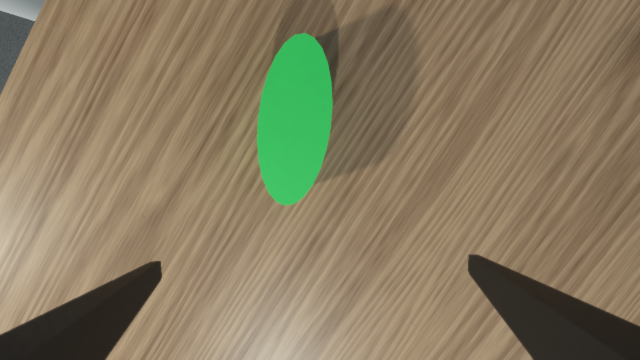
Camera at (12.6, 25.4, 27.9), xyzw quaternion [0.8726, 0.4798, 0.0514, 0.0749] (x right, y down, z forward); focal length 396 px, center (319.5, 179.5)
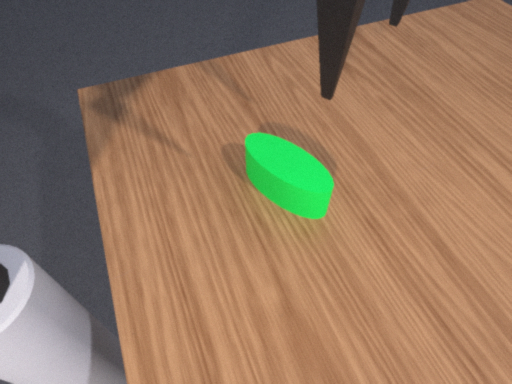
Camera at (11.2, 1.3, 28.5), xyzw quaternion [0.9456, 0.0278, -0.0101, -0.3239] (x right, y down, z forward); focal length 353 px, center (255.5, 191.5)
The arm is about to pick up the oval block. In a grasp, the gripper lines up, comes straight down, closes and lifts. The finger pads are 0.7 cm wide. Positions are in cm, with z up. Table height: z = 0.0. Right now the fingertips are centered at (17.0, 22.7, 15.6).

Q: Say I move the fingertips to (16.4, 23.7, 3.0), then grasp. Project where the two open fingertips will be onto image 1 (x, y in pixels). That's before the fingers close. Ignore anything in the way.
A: (241, 174) and (400, 171)

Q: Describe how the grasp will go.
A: It's held firmly, and lifts cleanly.

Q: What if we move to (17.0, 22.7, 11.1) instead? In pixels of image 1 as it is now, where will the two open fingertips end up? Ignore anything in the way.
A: (200, 227) and (428, 223)
